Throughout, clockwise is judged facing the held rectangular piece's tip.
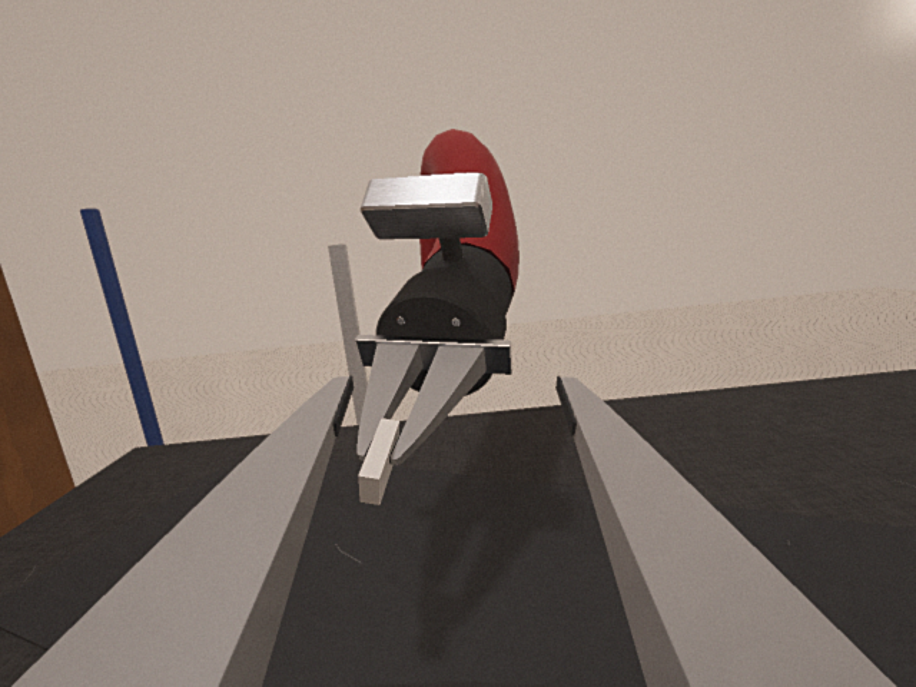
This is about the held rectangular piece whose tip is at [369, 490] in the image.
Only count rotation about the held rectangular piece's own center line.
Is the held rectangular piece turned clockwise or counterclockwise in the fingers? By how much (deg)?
clockwise, 11°
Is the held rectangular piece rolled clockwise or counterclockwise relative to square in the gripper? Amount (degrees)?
clockwise, 11°
